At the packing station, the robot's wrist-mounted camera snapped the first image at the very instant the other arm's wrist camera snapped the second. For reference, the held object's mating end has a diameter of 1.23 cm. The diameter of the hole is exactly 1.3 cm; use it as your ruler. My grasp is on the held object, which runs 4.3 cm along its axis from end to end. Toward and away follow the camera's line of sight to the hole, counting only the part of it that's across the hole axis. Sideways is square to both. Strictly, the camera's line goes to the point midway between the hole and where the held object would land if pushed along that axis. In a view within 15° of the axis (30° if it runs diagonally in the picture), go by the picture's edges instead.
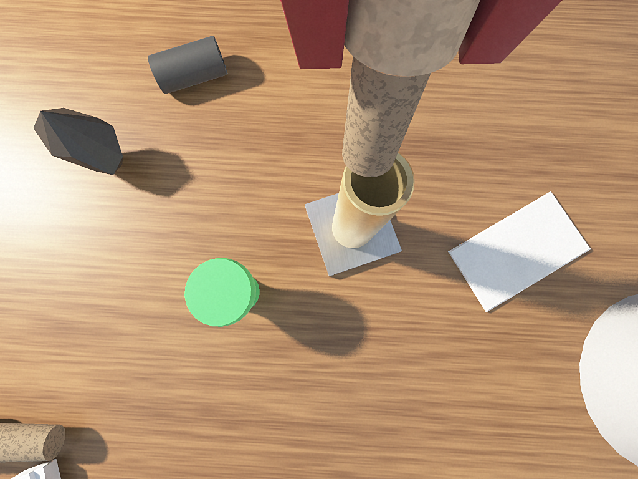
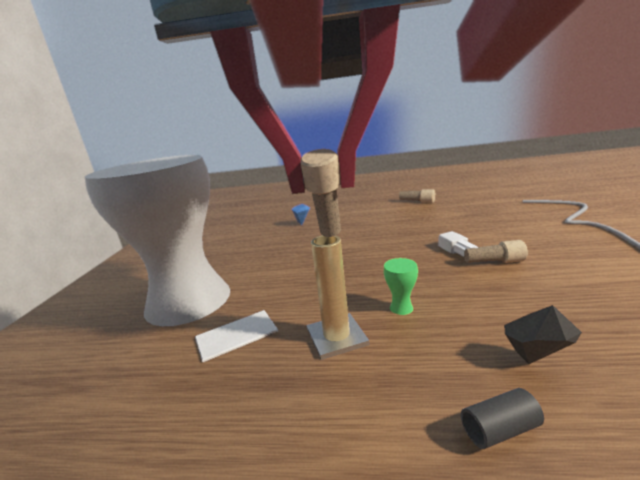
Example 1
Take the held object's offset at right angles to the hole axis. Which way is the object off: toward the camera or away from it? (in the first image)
Away from the camera, 1.7 mm.
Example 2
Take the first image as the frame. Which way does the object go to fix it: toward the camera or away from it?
Toward the camera, 1.7 mm.
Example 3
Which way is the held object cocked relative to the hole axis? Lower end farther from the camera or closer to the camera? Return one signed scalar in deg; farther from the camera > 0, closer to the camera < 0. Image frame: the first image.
-15
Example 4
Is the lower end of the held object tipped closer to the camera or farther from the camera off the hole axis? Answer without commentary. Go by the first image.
Closer
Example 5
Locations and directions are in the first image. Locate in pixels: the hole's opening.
(378, 179)
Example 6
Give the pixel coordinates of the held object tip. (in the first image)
(368, 154)
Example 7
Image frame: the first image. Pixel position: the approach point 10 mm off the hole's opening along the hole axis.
(387, 164)
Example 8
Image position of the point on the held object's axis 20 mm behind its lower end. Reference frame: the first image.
(387, 79)
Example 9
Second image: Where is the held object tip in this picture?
(330, 230)
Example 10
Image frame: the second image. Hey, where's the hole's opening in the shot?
(325, 240)
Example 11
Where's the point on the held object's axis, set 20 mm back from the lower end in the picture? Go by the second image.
(325, 198)
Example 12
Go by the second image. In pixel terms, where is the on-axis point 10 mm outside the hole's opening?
(323, 223)
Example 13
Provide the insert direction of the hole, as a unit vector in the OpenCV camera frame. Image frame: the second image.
[0.12, 0.92, 0.38]
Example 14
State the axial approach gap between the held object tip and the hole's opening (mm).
6.8
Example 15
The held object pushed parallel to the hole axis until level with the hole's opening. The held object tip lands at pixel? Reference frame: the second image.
(331, 242)
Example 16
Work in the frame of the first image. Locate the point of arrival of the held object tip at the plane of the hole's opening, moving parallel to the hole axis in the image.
(364, 165)
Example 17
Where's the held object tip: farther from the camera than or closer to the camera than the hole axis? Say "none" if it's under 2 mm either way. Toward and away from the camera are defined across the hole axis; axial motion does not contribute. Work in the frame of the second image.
Closer
